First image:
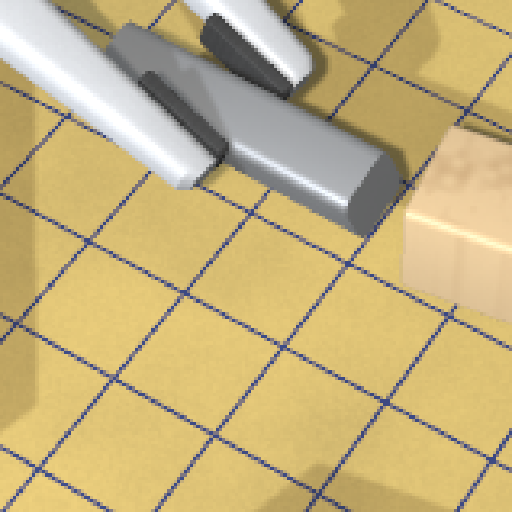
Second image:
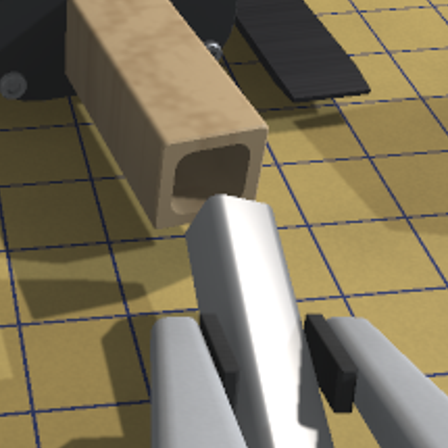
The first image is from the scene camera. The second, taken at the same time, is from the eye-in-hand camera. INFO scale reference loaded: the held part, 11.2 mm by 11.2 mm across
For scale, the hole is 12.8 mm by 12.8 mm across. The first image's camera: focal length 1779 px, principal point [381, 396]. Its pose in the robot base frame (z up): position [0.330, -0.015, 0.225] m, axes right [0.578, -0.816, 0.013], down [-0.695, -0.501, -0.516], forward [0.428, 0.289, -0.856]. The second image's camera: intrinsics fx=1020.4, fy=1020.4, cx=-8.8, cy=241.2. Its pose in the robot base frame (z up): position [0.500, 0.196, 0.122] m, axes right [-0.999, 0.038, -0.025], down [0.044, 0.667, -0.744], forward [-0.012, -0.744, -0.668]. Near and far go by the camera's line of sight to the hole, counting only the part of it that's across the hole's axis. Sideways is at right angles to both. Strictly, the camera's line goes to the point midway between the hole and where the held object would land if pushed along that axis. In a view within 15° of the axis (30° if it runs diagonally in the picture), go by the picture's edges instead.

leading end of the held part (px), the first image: [374, 195]
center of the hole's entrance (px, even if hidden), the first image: [425, 204]
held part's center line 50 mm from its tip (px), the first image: [124, 63]
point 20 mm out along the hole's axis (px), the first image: [299, 160]
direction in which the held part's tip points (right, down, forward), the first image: [0.79, 0.46, -0.40]
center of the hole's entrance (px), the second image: [210, 179]
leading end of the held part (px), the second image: [228, 223]
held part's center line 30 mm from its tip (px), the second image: [263, 383]
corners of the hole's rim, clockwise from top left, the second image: [177, 154], [253, 141], [241, 203], [169, 217]
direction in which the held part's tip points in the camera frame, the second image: [-0.01, -0.75, 0.66]
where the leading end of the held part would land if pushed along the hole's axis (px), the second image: [207, 191]
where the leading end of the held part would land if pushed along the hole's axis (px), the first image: [425, 213]
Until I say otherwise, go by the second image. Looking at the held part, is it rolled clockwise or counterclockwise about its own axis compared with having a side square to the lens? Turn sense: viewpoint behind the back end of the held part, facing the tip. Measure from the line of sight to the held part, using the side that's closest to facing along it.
clockwise
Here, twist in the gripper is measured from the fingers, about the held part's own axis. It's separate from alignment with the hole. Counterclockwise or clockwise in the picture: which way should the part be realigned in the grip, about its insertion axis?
counterclockwise
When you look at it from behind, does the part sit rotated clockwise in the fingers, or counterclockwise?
clockwise
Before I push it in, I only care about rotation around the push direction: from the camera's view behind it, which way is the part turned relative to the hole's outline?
Clockwise
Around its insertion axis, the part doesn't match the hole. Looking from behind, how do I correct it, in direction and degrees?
Counter-clockwise by 17°
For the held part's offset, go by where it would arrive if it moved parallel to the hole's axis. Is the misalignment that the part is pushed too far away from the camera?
Yes
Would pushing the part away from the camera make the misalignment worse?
Yes
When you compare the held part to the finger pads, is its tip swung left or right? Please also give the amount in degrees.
left, 1 degree
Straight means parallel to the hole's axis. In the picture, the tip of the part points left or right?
right
